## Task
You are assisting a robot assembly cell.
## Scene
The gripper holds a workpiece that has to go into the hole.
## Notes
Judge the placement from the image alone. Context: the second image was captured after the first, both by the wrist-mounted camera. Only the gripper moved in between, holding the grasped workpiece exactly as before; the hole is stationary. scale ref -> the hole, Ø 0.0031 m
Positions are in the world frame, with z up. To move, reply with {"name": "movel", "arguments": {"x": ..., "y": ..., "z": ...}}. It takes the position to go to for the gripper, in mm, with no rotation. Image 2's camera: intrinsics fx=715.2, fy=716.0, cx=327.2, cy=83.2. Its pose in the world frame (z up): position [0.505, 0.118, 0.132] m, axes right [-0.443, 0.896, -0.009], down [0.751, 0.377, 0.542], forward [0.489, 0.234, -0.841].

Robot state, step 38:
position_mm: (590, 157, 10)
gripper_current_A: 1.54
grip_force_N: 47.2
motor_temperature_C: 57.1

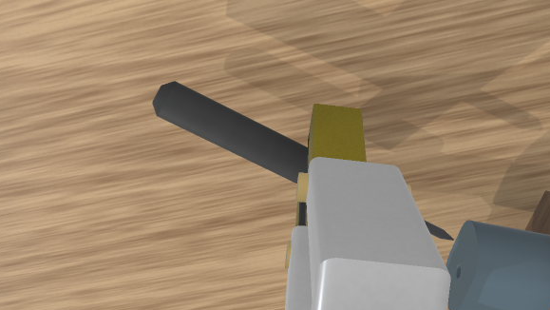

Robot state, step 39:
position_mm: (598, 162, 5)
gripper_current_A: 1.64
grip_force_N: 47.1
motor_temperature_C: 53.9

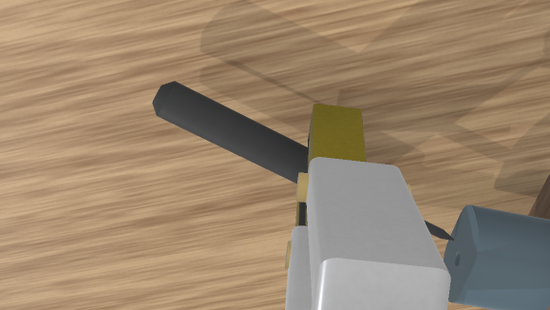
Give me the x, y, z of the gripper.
(598, 162, 5)
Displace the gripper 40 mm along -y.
{"name": "movel", "arguments": {"x": 598, "y": 122, "z": 5}}
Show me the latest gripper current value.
1.64 A
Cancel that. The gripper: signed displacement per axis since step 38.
(8, 5, -5)
